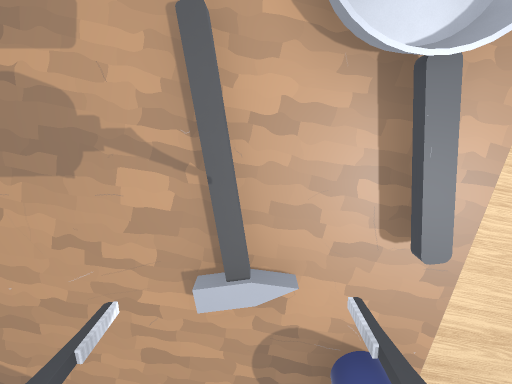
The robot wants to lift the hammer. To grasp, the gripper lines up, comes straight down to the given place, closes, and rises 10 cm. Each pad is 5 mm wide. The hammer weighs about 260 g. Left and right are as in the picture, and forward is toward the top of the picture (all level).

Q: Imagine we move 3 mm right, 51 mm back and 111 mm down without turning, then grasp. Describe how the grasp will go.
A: It's held firmly, and lifts cleanly.

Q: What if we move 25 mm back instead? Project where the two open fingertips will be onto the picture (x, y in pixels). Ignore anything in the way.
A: (126, 361) and (342, 357)

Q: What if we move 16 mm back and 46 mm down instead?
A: (162, 279) and (318, 275)

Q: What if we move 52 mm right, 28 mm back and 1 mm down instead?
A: (256, 363) and (468, 359)

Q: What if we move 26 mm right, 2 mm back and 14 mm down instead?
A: (195, 289) and (396, 285)
